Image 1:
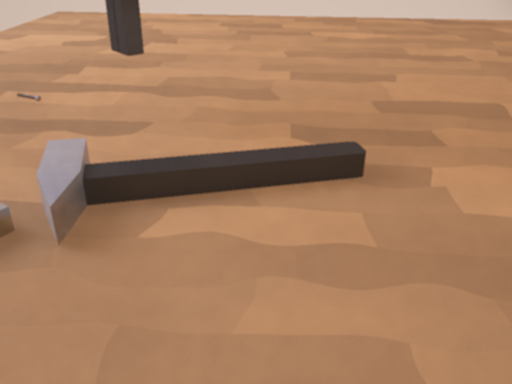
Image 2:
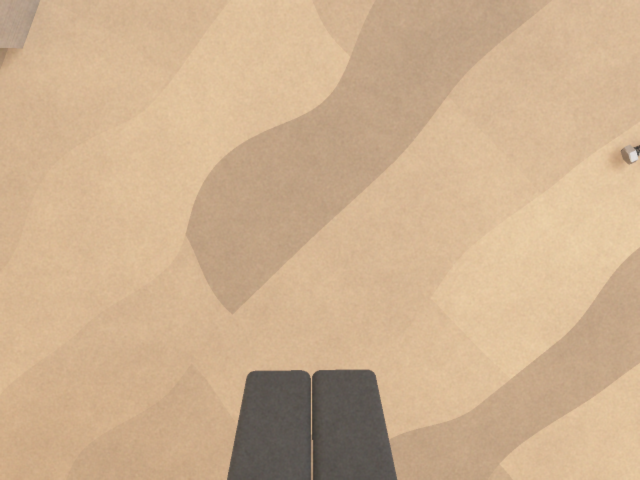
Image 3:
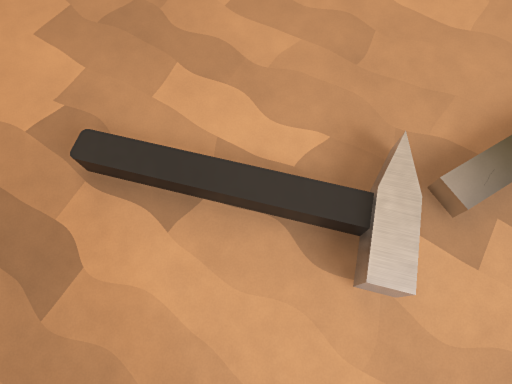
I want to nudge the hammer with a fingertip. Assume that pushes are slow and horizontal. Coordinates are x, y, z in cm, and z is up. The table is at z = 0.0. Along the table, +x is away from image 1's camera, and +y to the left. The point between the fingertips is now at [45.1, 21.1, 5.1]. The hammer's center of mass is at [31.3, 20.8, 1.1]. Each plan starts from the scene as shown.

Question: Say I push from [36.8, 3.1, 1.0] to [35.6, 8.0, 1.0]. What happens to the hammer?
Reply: It slides along with almost no turn.

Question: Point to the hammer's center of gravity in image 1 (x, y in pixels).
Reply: [84, 178]

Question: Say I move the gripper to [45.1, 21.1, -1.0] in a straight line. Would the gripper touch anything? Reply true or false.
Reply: true
